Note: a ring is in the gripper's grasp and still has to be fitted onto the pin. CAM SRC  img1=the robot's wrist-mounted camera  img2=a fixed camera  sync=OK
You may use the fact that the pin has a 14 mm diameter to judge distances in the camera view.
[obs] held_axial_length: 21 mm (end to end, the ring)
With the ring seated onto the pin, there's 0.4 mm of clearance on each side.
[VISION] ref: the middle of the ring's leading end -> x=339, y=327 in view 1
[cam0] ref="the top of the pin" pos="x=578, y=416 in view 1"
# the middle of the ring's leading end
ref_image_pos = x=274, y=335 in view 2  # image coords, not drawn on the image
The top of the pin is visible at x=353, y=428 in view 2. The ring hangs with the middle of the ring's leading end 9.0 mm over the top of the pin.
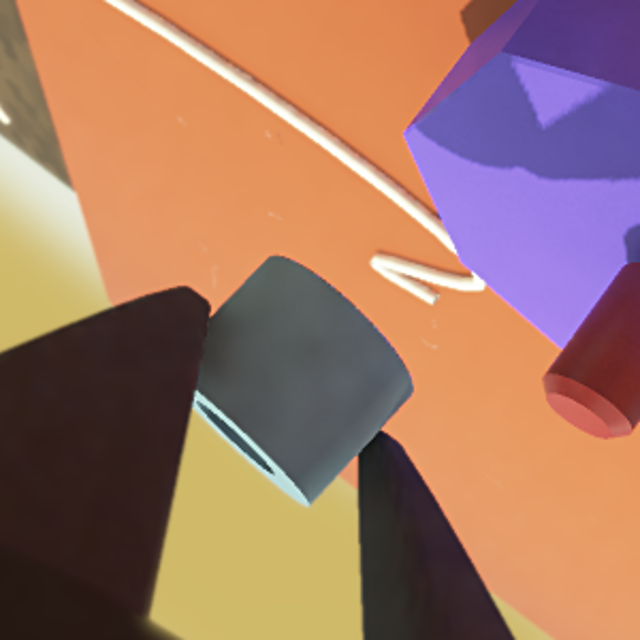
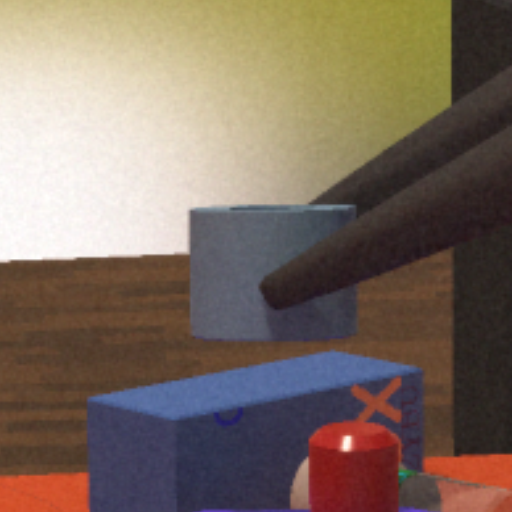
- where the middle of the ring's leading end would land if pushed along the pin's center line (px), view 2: x=274, y=388
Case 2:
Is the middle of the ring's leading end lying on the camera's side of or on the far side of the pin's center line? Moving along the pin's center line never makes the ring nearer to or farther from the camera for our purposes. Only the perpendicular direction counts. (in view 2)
far side
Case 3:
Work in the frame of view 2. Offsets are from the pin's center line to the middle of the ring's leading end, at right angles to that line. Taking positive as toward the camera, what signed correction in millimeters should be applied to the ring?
+31.0 mm
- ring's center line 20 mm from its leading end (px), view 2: x=272, y=214
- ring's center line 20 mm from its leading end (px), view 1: x=240, y=432
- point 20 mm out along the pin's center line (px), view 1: x=493, y=535
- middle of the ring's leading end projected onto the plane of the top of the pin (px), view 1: x=377, y=276
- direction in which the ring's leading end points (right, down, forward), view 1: [0.68, -0.73, 0.10]
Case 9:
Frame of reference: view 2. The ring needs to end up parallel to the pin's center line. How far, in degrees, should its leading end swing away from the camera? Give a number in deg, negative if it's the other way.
+6
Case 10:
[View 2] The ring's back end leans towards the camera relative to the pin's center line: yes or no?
no
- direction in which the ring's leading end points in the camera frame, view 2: [0.02, 1.00, 0.04]
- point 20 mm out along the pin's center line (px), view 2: x=352, y=303
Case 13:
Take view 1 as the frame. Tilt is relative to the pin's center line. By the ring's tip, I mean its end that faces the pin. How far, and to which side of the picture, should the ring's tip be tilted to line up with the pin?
6° to the left
